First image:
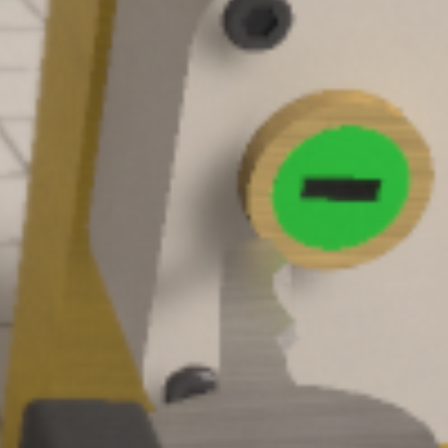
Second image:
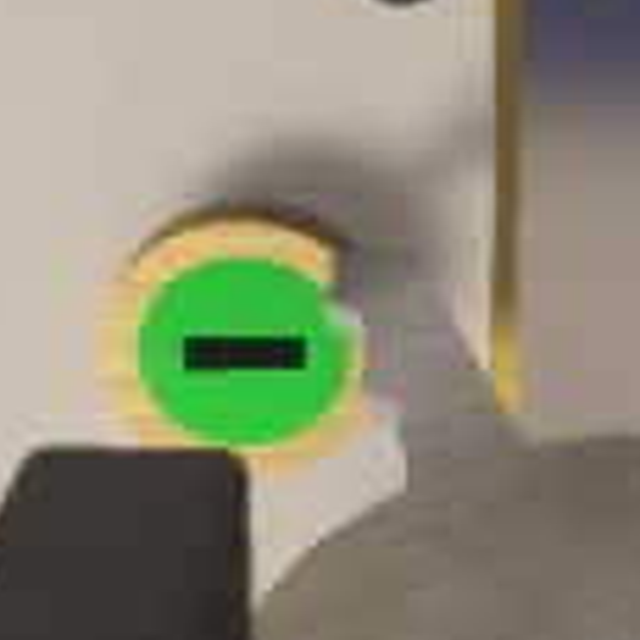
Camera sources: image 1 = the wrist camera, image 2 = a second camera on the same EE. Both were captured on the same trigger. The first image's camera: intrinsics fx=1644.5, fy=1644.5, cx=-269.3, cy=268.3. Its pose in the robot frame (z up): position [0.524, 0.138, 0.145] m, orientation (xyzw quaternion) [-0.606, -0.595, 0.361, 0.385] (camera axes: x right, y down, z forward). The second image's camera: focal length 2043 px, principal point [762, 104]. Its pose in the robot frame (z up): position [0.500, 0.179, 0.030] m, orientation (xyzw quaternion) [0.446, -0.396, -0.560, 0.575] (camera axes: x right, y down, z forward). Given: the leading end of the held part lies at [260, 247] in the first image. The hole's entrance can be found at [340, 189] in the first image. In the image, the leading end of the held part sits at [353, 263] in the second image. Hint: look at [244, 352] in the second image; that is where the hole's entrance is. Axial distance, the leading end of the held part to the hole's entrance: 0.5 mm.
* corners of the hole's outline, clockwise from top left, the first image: [303, 176], [382, 178], [377, 201], [299, 199]
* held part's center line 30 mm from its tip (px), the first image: [263, 397]
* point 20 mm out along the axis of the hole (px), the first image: [412, 283]
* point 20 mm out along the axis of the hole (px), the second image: [196, 505]
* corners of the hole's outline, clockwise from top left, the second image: [181, 335], [304, 334], [305, 370], [183, 371]
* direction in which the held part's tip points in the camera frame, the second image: [-0.35, -0.29, 0.89]
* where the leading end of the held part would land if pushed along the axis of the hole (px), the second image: [353, 260]
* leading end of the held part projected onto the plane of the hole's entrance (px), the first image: [258, 245]
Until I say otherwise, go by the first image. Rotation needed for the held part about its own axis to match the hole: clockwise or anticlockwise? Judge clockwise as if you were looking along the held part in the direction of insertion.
clockwise
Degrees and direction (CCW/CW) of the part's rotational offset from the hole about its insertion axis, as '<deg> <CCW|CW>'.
14.4 CCW
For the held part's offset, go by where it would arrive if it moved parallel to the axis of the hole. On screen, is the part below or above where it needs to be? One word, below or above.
below
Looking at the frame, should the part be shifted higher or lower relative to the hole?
Higher
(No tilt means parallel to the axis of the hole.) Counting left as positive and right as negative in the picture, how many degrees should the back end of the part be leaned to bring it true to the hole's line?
-14.1°
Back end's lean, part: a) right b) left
b
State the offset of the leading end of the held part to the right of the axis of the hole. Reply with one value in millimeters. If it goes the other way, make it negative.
-6.9
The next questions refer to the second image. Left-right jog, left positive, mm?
5.0 mm
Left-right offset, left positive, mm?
-5.0 mm
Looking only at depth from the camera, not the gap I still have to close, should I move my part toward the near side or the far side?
Toward the far side.
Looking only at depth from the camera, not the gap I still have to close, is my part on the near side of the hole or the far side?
It's on the near side.
